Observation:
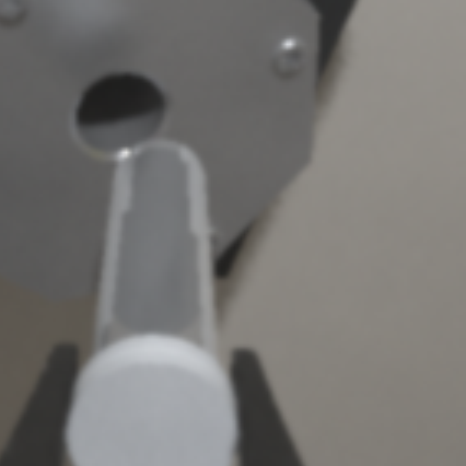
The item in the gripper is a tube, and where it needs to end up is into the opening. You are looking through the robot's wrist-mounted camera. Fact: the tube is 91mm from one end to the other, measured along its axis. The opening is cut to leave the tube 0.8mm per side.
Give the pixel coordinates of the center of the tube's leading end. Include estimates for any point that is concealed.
(159, 181)

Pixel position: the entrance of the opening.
(121, 117)

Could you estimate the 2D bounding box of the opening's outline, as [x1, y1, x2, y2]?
[76, 76, 166, 156]

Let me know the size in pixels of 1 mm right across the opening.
5.3

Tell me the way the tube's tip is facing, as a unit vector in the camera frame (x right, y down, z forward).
[0.01, -0.44, 0.90]

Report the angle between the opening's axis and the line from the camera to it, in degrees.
36

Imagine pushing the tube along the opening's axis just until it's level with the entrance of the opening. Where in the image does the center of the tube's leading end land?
(130, 115)

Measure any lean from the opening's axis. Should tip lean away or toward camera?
toward

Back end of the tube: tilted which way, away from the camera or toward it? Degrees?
Toward the camera, 22°

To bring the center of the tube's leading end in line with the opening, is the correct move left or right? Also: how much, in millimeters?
1.6 mm left

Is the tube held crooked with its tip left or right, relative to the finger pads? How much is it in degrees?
0°

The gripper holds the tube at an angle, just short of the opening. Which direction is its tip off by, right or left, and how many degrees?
Right, 8 degrees

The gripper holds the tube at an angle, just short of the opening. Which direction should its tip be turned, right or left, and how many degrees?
Left, 8 degrees

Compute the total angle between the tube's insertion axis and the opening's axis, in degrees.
24
